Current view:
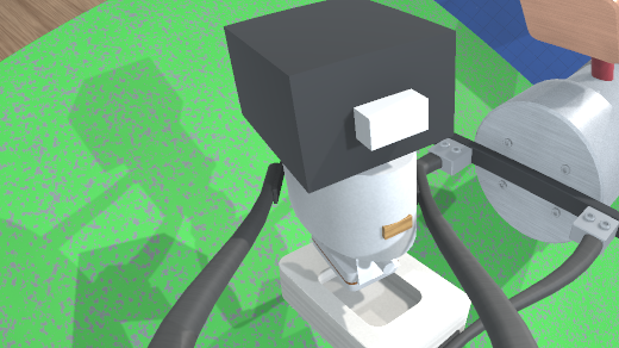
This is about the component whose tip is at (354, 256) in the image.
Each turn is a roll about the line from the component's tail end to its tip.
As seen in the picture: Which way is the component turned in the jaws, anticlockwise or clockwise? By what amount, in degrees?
Anticlockwise, 29°
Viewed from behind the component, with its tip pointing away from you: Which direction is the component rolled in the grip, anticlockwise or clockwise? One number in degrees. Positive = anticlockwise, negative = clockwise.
29
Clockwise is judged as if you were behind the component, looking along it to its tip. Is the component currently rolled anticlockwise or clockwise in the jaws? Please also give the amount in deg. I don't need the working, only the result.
Anticlockwise, 29°
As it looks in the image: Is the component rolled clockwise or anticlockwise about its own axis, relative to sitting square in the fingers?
Anticlockwise
